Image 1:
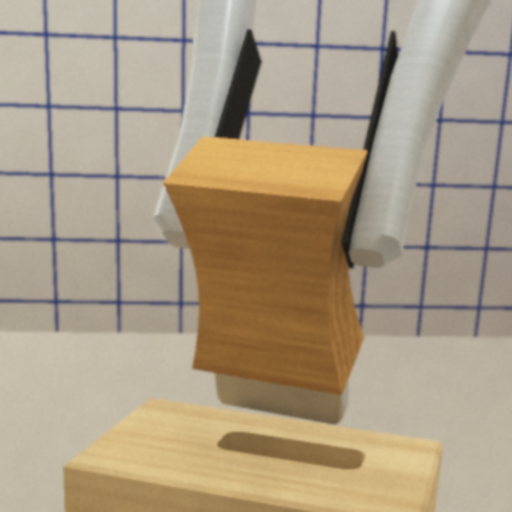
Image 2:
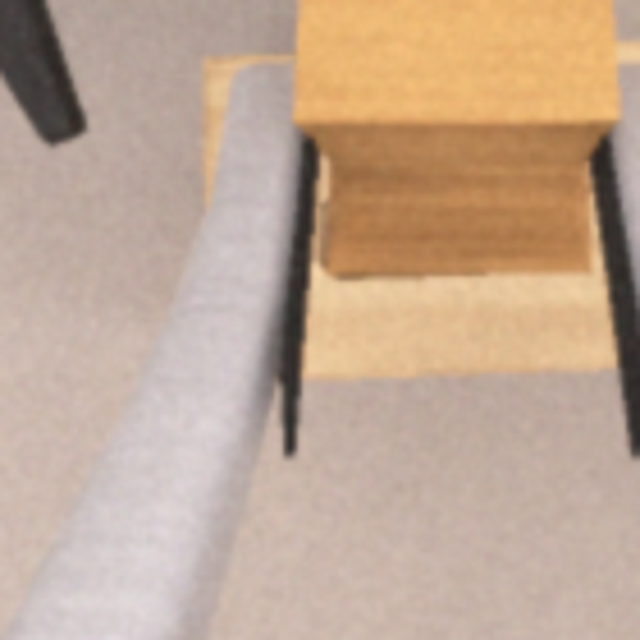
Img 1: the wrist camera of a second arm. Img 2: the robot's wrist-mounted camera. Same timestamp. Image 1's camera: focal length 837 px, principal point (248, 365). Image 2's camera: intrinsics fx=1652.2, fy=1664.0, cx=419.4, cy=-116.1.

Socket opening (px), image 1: (290, 449)
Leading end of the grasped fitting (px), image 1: (282, 403)
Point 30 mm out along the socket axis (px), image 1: (299, 283)
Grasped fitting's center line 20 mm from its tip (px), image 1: (276, 311)
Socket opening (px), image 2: (437, 233)
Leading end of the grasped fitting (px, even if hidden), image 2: (459, 242)
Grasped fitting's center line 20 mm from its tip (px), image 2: (457, 164)
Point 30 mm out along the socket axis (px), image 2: (440, 244)
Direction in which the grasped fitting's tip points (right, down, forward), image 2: [0.03, 0.54, 0.84]
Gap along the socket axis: 8.2 mm
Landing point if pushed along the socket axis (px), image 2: (457, 239)
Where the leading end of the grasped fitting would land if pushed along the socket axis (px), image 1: (280, 446)
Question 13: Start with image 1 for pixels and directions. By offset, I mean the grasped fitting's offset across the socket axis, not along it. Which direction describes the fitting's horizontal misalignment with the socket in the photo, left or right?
Left
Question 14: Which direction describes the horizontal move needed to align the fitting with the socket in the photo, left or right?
Right
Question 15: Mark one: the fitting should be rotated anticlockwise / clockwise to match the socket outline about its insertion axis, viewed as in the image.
anticlockwise
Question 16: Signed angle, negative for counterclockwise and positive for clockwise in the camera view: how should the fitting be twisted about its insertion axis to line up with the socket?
-2.1°
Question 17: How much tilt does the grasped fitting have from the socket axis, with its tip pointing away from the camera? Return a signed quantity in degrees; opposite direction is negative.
22.4
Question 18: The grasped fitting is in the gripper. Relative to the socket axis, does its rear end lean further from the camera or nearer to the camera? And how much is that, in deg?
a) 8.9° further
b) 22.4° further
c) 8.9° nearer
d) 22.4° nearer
d
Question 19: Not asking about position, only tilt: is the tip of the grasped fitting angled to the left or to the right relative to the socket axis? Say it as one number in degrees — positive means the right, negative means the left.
4.9
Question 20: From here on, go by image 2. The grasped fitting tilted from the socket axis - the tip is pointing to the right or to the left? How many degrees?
1.4° right
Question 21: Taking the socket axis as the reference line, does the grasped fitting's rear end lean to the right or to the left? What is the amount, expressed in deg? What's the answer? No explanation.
1.4° left
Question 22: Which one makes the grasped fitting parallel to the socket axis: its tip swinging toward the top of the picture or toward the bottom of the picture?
Up
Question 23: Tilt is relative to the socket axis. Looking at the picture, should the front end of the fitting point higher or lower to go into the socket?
higher
